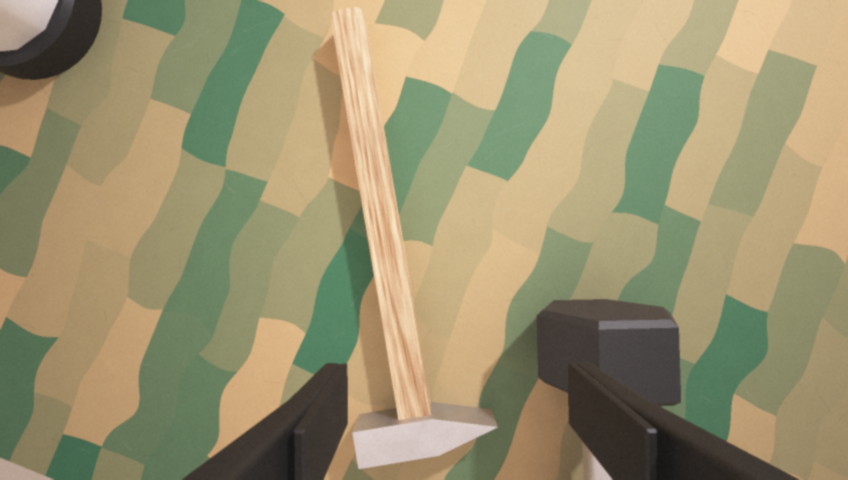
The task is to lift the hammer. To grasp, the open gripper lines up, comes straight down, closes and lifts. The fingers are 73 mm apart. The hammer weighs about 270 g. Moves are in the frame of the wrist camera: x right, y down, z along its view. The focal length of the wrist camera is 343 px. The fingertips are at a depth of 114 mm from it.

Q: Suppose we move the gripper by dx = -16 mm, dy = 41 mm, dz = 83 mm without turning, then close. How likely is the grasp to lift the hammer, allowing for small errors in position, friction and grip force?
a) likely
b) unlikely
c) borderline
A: b
